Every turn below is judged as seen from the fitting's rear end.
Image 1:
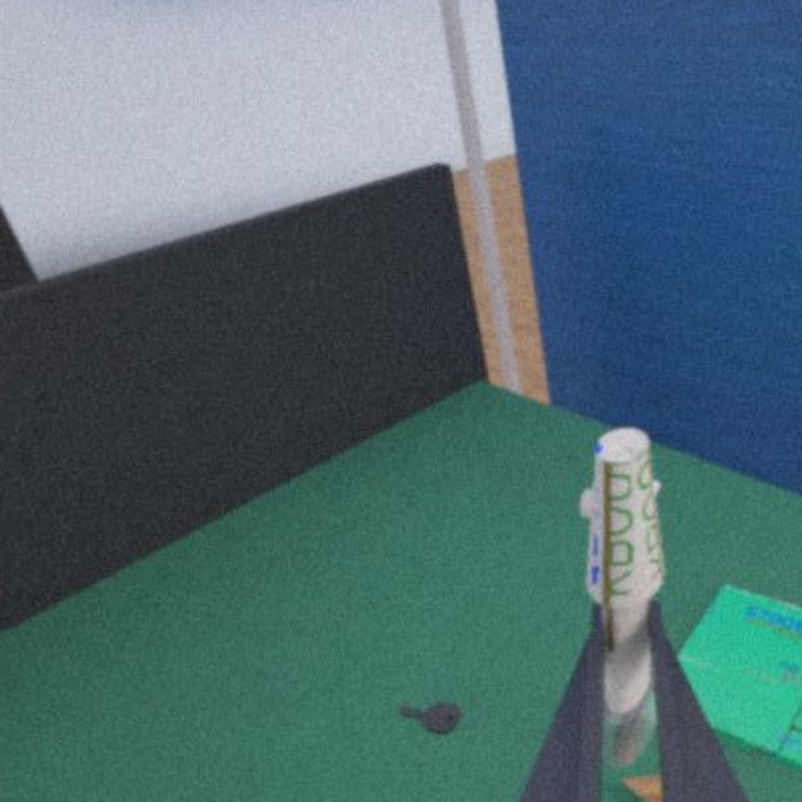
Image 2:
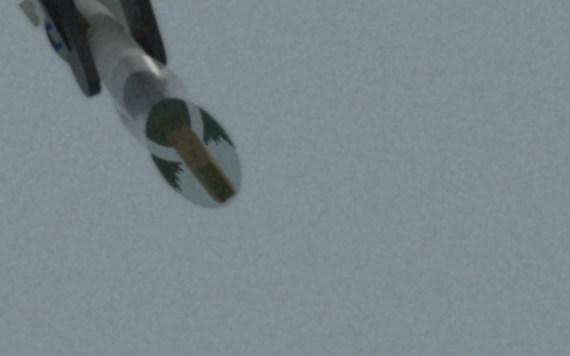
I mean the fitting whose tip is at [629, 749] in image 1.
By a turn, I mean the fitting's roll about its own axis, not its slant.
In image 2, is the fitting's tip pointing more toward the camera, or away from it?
Toward
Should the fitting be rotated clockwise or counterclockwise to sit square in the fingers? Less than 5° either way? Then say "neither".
Counterclockwise
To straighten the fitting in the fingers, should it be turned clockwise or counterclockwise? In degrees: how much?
19° counterclockwise
